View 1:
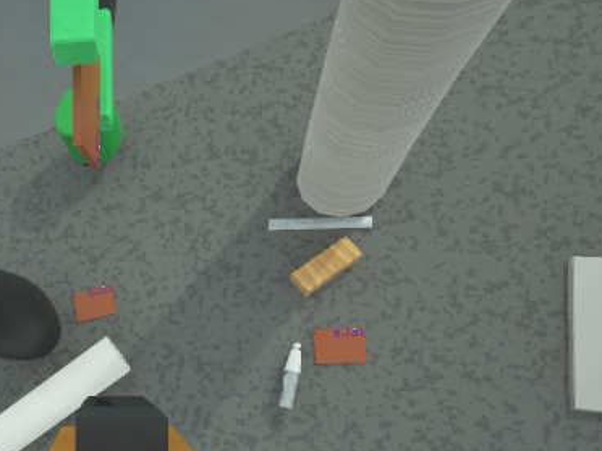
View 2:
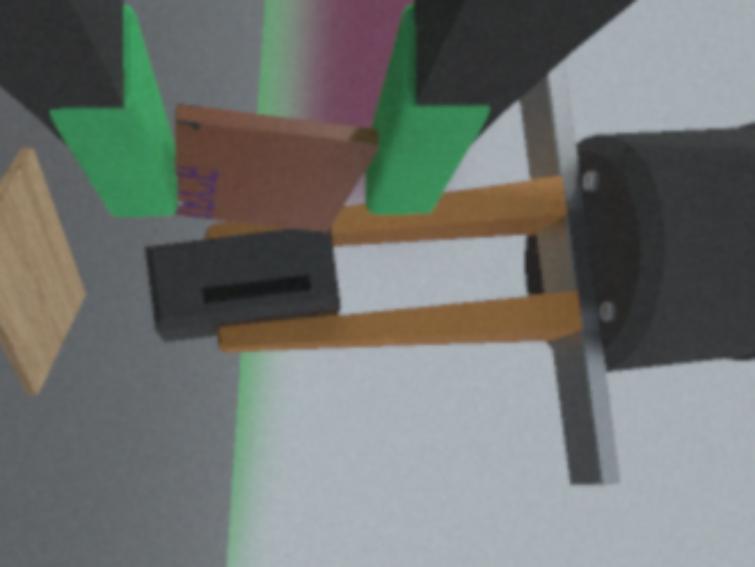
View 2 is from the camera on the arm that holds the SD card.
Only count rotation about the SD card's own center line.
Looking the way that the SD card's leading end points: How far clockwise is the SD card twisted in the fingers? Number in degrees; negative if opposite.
4
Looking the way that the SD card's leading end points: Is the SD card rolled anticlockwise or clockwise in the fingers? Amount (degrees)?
4° clockwise
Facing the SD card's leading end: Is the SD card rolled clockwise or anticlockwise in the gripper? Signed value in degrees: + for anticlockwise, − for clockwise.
4
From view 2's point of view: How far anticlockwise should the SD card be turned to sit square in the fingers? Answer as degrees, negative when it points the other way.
4
